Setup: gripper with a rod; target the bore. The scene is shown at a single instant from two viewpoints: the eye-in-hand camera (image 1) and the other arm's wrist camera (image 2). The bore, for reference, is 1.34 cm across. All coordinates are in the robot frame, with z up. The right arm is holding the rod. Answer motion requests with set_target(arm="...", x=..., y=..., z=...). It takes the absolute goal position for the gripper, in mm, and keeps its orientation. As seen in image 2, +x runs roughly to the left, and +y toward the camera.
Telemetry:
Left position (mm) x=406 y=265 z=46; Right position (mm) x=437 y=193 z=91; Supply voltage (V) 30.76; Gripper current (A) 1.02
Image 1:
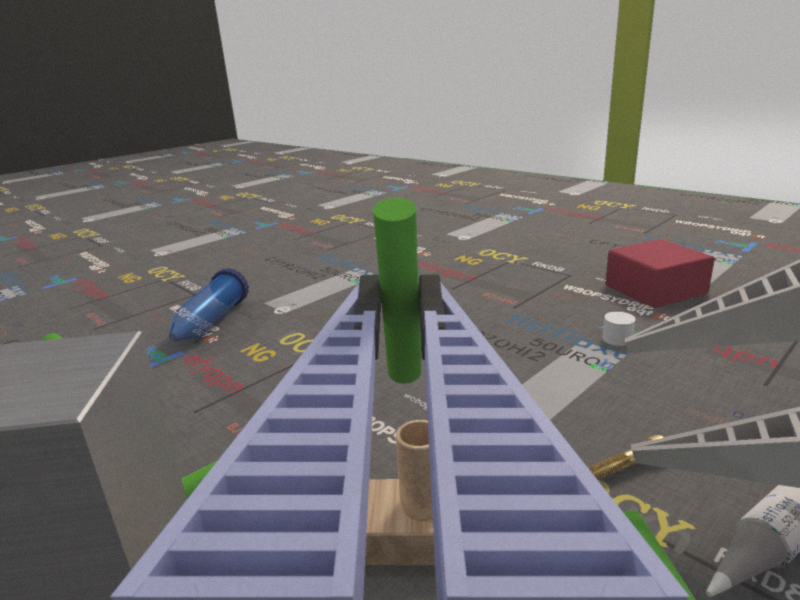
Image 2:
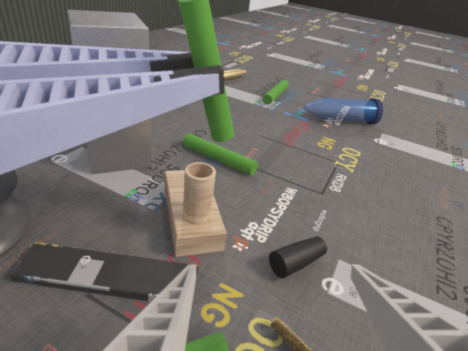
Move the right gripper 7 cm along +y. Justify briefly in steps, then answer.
Now at x=437 y=193 z=91
Move by x=0 y=70 z=0
x: 437 + 0 = 437
y: 193 + 70 = 263
z: 91 + 0 = 91
Answer: set_target(arm="right", x=437, y=263, z=91)
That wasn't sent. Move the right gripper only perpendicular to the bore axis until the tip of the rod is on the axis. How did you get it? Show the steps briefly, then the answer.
Now at x=437 y=193 z=91
Move by x=10 y=8 z=0
x: 437 + 10 = 447
y: 193 + 8 = 201
z: 91 + 0 = 91
Answer: set_target(arm="right", x=447, y=201, z=91)
